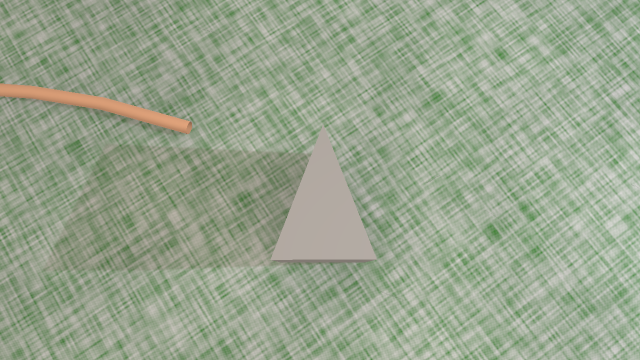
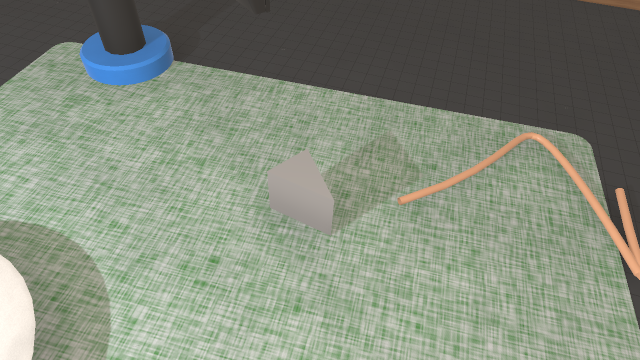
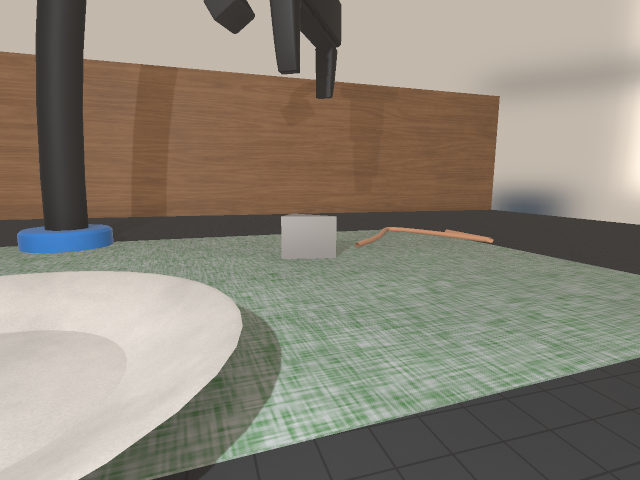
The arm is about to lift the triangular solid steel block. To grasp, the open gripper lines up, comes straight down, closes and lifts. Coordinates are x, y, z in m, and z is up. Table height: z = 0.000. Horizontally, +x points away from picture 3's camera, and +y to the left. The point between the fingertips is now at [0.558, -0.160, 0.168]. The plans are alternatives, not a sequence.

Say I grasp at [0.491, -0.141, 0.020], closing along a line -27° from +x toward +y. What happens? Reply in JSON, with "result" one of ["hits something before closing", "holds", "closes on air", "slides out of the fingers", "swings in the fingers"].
{"result": "hits something before closing"}

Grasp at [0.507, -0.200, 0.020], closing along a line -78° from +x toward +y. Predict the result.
The fingers miss it, and close on air.

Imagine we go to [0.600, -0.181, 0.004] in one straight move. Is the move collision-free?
No.
